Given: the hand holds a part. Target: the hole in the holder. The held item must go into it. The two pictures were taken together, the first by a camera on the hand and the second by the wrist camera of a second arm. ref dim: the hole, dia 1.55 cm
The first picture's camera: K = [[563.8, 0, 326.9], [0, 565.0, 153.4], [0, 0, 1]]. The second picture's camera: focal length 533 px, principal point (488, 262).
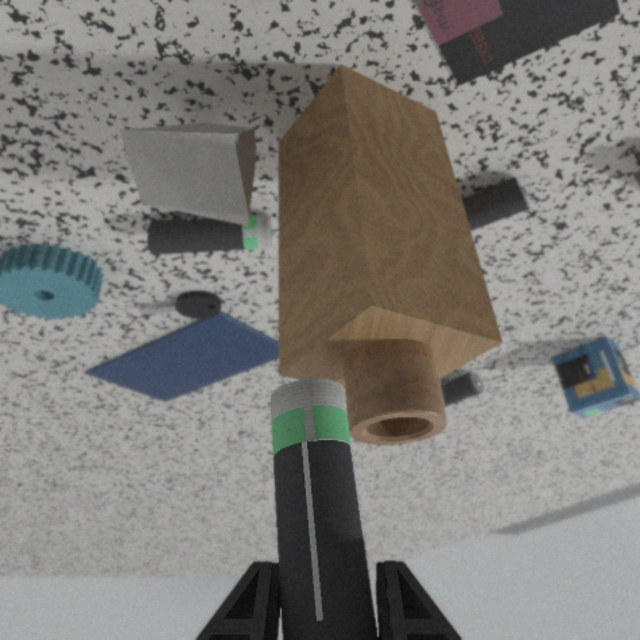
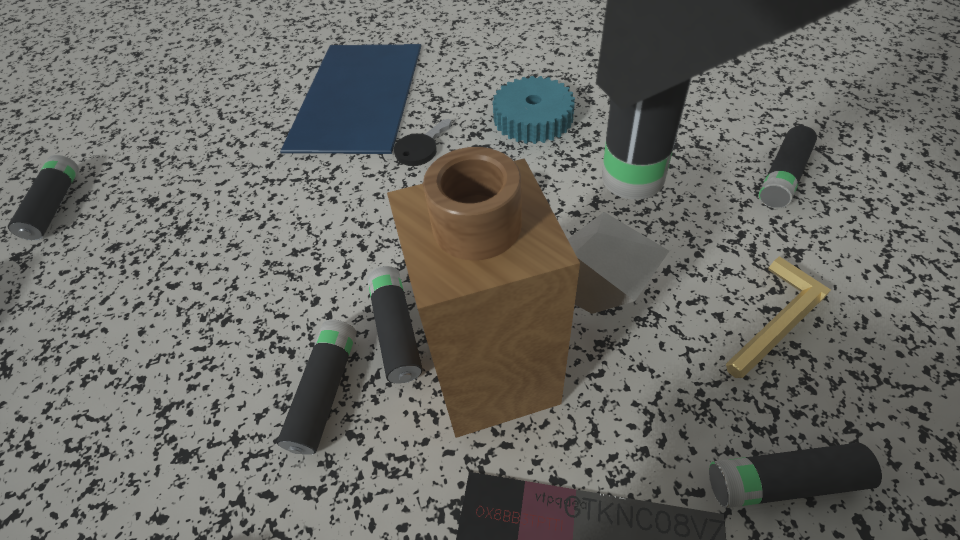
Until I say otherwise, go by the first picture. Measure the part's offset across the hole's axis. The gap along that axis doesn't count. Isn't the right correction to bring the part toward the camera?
No

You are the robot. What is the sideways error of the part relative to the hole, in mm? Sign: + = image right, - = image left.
-19 mm

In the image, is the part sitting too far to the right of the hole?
No

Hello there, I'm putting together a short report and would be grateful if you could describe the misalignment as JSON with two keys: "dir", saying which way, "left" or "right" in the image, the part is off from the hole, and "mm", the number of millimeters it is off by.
{"dir": "left", "mm": 19}

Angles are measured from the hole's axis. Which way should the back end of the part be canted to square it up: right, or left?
It should be canted left.

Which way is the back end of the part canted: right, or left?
It's canted right.
